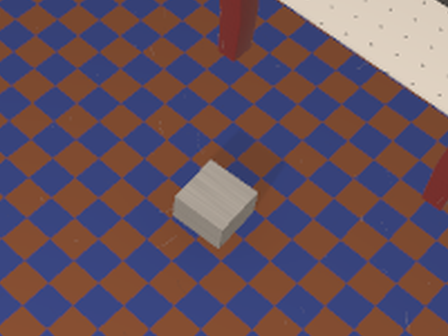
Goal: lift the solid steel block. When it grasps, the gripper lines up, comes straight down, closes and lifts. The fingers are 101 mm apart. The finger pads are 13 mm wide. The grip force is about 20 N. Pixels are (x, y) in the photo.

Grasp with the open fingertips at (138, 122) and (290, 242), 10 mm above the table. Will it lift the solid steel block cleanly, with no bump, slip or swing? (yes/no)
yes
